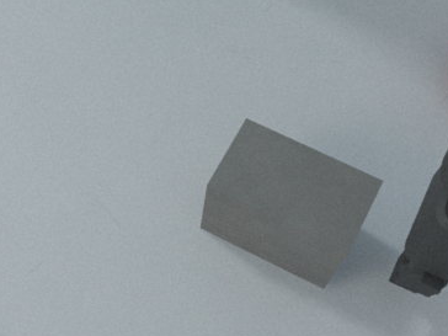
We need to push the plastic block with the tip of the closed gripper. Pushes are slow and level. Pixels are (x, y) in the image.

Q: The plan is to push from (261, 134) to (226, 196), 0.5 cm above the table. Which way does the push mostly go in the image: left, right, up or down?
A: down

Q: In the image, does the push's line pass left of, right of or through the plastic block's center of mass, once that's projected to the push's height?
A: Left of it

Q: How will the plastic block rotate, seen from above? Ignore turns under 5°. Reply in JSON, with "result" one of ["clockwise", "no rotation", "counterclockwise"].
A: {"result": "counterclockwise"}
